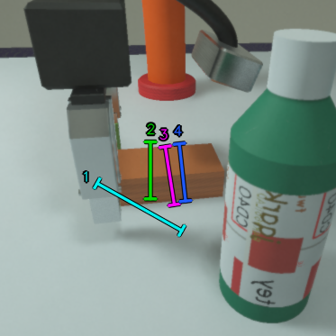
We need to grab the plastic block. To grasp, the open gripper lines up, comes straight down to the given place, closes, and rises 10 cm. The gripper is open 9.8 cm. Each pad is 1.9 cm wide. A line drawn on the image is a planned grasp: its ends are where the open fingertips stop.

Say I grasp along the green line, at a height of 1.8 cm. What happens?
It's held firmly, and lifts cleanly.
